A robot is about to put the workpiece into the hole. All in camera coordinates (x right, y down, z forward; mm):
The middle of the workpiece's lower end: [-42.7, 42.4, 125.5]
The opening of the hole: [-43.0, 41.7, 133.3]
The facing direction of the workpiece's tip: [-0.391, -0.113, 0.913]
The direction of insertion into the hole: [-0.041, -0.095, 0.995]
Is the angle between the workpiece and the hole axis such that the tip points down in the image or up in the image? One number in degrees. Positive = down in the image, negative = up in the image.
-1
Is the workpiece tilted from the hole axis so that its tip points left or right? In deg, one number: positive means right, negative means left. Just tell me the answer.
-21
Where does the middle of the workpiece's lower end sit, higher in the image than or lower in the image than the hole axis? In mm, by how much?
0.0 mm
